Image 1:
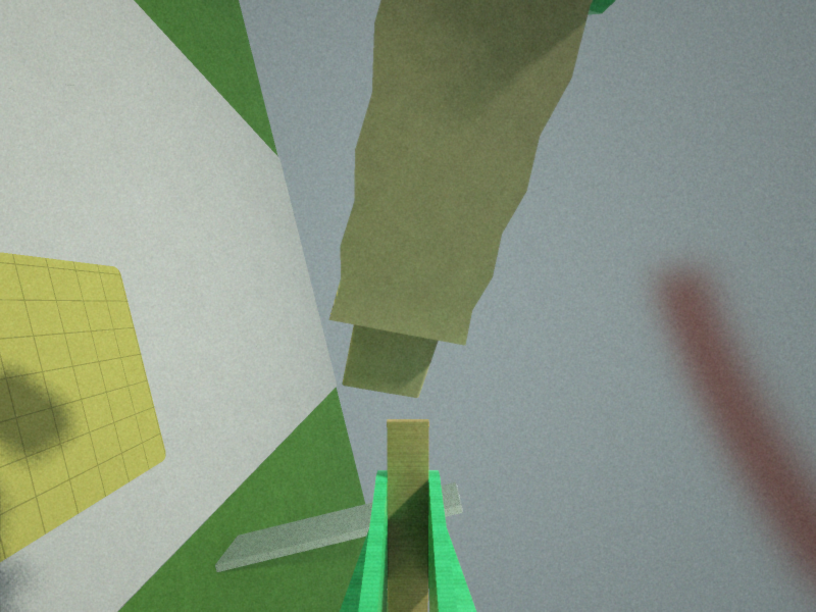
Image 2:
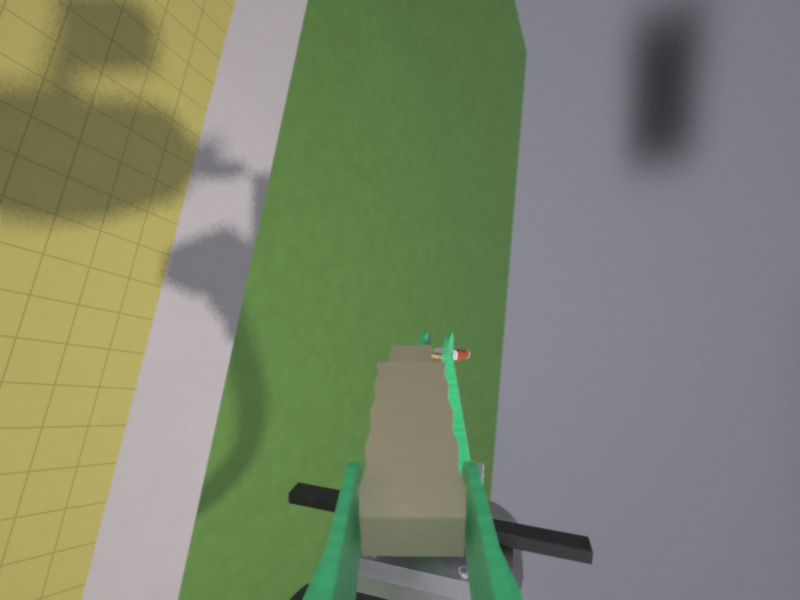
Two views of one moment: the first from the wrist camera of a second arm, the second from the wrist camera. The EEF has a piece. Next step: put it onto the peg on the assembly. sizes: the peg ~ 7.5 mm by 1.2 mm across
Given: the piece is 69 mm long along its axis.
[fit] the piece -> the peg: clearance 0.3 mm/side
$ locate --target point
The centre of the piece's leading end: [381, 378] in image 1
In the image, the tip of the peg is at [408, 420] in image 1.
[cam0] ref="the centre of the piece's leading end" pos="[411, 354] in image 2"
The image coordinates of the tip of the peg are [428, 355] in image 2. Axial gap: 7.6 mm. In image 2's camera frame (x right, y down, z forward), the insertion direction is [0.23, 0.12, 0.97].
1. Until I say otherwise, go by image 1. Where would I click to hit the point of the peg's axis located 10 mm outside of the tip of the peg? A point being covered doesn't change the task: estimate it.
[408, 365]

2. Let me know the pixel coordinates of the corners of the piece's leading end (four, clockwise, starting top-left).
[346, 358], [418, 371], [418, 399], [341, 386]

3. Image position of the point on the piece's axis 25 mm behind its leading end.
[415, 254]

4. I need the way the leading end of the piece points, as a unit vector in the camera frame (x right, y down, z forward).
[-0.22, 0.81, 0.55]

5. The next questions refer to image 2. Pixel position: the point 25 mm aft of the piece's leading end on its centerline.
[411, 397]

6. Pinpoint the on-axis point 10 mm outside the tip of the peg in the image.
[423, 356]

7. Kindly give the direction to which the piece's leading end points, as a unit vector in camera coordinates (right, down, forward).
[0.02, -0.36, 0.93]

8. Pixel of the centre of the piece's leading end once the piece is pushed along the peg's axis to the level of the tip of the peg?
[415, 353]

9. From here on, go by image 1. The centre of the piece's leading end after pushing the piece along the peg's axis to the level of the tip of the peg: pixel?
[382, 420]

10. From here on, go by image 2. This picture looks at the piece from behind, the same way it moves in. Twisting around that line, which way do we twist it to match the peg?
Clockwise.

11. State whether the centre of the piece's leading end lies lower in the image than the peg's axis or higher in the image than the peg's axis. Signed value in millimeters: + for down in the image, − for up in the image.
-0.6

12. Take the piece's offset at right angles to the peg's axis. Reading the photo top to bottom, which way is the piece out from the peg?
Toward the top

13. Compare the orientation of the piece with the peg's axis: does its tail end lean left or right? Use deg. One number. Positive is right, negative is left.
10.5

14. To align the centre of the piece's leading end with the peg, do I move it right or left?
Right

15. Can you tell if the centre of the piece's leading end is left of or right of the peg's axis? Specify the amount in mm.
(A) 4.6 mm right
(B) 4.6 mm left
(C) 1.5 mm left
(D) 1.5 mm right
B

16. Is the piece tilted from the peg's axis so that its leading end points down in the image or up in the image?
Up

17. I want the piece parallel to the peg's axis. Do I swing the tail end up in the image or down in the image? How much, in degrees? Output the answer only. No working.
28.2 degrees up

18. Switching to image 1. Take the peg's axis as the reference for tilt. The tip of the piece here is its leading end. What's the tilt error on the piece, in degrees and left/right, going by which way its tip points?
12.1° left

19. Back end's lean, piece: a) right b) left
a
